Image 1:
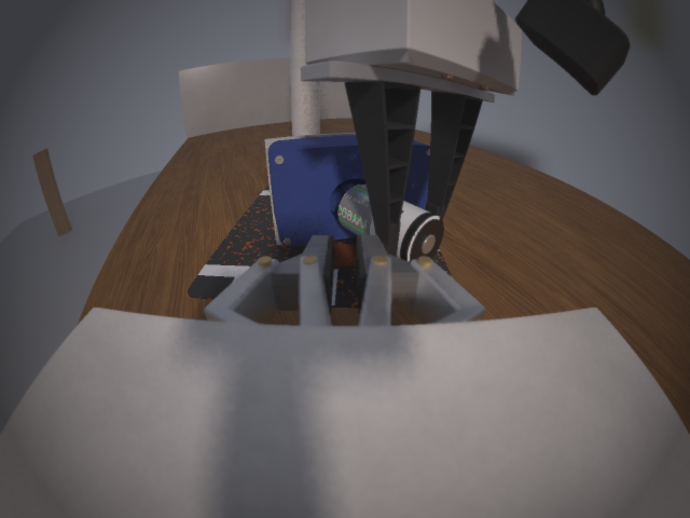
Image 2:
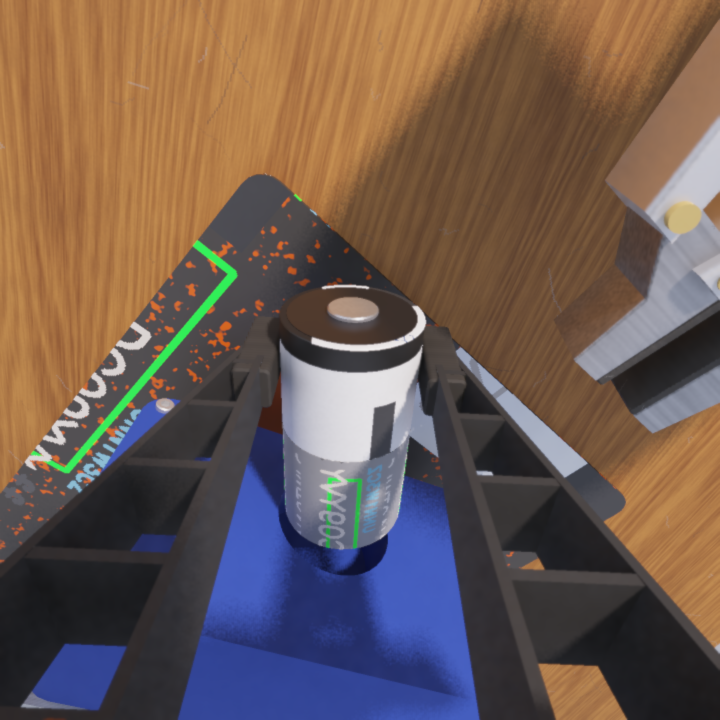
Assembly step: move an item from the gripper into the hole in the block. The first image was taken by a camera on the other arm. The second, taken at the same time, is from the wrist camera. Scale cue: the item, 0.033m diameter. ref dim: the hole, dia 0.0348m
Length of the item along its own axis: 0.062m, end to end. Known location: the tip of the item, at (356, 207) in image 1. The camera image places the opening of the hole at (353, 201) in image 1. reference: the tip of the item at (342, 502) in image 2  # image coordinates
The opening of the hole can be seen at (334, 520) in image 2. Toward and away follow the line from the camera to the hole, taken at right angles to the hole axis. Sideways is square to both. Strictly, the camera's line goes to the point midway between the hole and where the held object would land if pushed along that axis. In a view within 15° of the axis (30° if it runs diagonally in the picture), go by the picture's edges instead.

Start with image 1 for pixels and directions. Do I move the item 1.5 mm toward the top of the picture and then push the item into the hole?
No. Tilt the item's back end 20° left, pivoting on its tip. Then make that move, and slide it straight in.
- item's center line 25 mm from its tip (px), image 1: (382, 220)
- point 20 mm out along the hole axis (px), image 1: (363, 212)
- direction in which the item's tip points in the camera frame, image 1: [-0.61, -0.45, 0.65]
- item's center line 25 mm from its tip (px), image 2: (346, 435)
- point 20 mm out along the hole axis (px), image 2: (362, 475)
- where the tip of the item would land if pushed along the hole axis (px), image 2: (334, 516)
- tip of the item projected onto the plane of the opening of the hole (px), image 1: (353, 203)

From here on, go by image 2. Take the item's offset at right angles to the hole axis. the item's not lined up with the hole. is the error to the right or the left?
to the left

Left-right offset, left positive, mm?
0.9 mm
